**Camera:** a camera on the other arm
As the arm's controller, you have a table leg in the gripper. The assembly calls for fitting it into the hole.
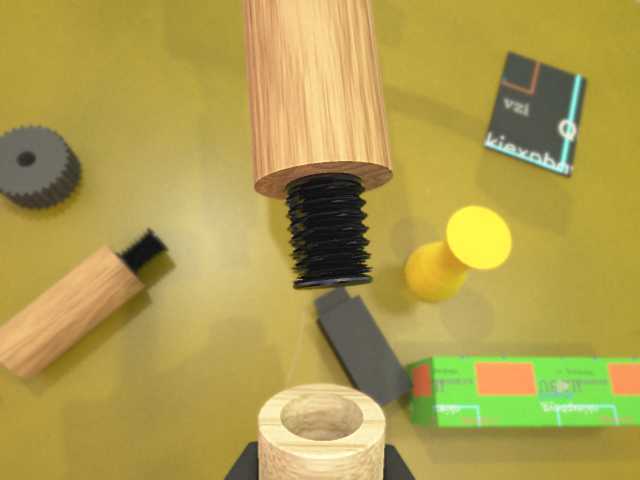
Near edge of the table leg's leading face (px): (332, 284)
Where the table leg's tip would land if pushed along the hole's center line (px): (330, 414)
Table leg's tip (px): (333, 286)

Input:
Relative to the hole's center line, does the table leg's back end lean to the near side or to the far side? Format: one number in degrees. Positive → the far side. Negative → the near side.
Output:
21
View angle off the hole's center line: 57 degrees
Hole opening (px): (321, 414)
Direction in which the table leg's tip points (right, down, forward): [0.09, 0.98, -0.15]
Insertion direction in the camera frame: [-0.01, 0.98, 0.21]

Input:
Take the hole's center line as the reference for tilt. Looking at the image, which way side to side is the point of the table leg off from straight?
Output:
Right
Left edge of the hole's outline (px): (280, 413)
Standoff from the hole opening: 26.8 mm
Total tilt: 22 degrees
